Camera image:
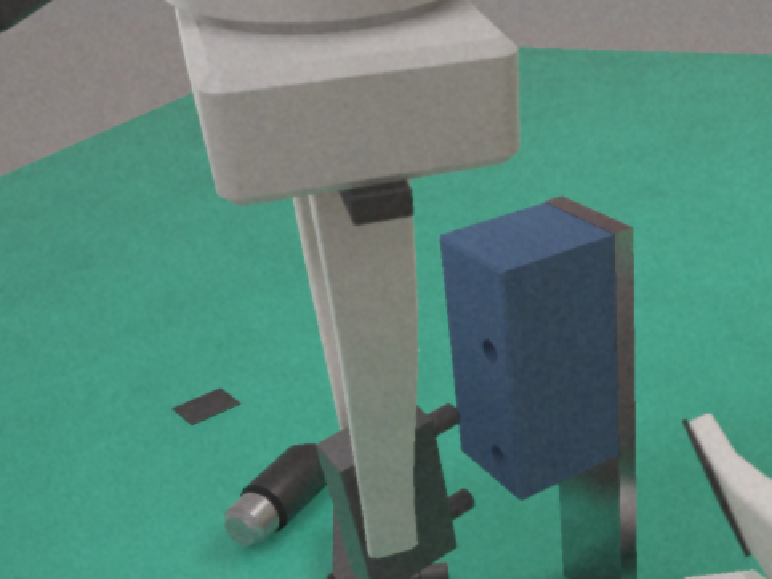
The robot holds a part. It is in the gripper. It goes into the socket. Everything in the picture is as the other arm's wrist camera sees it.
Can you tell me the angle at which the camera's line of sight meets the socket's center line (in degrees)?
64.5
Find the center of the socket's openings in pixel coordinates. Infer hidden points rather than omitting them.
[494, 405]
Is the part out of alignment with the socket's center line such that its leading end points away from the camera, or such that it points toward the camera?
toward
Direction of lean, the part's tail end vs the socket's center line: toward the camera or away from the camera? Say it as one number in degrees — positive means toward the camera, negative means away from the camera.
-3.1
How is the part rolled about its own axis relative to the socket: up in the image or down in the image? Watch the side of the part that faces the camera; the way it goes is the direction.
down
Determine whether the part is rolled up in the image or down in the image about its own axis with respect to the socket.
down
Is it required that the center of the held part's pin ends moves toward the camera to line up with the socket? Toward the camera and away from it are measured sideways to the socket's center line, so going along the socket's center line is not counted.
yes
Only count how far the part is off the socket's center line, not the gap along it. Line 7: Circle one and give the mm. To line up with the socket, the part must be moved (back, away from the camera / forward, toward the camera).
Forward, toward the camera, 21 mm
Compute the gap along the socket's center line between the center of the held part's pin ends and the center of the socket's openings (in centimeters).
0.5
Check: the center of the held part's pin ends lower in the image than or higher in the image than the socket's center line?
lower
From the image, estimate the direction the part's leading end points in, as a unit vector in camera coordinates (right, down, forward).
[0.79, -0.42, 0.45]
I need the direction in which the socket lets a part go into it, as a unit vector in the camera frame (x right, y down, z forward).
[0.82, -0.29, 0.49]
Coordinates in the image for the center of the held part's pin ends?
[462, 456]
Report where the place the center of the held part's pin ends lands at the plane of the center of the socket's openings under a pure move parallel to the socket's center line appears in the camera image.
[477, 449]
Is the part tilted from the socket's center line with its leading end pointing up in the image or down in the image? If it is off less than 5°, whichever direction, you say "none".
up
